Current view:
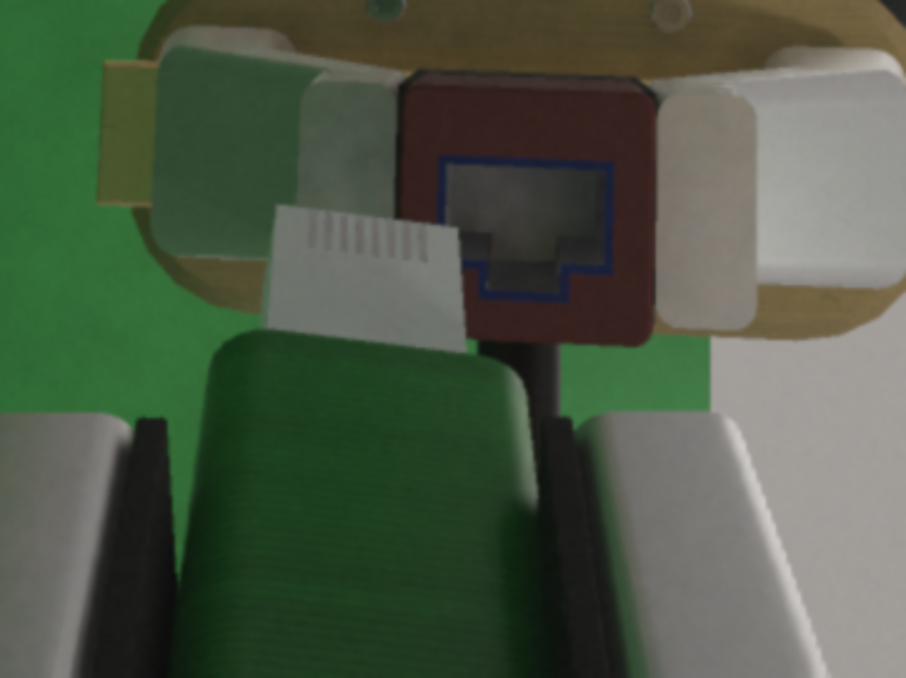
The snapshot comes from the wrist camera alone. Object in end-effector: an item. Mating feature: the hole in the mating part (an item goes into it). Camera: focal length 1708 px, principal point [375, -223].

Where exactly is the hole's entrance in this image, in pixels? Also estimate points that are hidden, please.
[524, 214]
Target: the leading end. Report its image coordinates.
[359, 255]
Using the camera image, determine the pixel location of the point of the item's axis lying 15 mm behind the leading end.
[357, 429]
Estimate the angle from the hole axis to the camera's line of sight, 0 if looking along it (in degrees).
7
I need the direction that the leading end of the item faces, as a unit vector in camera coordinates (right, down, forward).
[0.00, -0.39, 0.92]
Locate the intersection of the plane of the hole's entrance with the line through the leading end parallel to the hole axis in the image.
[386, 210]
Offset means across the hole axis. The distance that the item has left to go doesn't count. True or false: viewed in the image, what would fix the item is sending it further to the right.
True
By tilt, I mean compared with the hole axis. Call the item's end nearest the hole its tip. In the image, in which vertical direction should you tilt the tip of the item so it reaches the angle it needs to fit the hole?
Down
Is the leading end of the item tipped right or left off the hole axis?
left
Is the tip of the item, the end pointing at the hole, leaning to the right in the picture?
No
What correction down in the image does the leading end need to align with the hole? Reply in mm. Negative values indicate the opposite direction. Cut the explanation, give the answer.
0.2
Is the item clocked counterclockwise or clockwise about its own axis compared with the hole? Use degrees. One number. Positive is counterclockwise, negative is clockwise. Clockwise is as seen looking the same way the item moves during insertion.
-9
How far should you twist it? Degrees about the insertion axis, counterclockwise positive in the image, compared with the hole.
+9
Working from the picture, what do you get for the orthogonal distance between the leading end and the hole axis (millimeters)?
10.6
